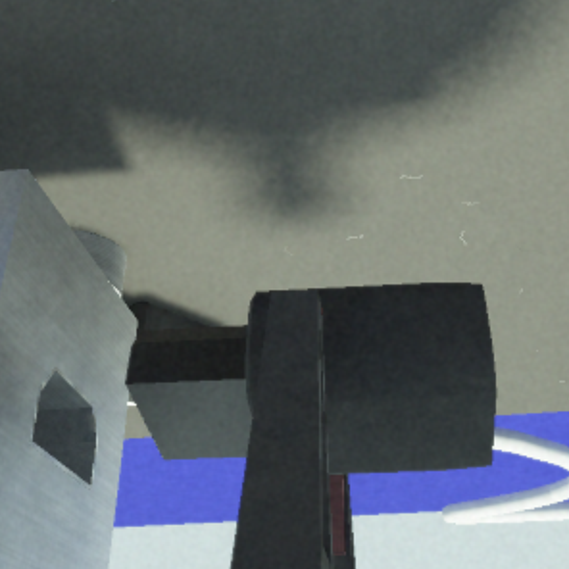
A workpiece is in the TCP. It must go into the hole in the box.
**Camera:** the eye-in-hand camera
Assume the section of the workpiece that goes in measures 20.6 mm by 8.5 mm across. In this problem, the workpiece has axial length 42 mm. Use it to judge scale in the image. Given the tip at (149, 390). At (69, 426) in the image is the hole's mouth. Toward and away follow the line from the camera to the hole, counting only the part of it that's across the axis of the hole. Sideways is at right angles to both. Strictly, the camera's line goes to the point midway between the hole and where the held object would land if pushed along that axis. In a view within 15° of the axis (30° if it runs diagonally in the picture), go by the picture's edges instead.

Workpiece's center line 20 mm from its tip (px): (306, 384)
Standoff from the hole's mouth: 10.1 mm
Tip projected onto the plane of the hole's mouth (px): (71, 395)
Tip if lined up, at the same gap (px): (147, 422)

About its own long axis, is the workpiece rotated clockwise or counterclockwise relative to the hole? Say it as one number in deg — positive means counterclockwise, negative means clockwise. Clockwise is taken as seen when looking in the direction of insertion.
-8.6

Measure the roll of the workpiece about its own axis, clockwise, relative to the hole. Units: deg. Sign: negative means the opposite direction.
8.6
